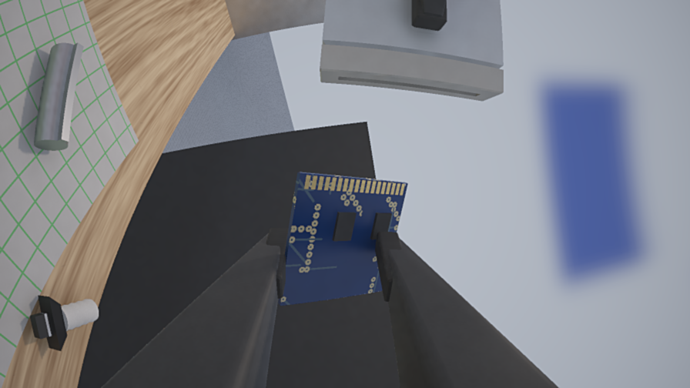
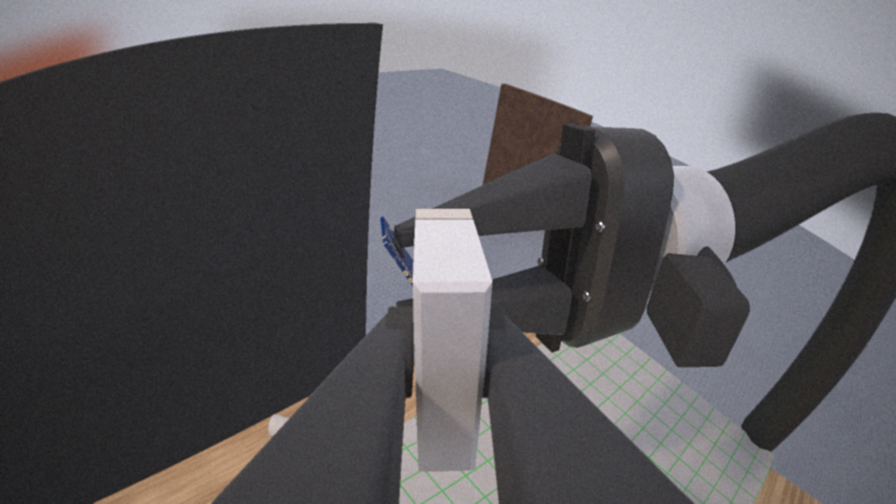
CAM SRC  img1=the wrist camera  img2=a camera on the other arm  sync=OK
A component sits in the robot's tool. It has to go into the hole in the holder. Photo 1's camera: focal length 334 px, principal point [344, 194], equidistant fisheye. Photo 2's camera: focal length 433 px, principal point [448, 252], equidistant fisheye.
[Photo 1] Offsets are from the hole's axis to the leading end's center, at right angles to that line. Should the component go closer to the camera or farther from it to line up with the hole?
Closer
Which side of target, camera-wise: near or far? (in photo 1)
Far.
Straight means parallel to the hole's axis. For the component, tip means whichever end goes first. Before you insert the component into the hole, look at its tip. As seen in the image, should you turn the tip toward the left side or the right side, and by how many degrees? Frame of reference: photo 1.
The left side, 7.7 degrees
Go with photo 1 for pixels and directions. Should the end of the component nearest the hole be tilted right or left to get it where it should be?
left
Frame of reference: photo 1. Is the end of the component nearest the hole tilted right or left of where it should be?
right
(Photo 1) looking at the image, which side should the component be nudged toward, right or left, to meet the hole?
right
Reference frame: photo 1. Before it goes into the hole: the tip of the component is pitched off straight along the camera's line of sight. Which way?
Toward the lens
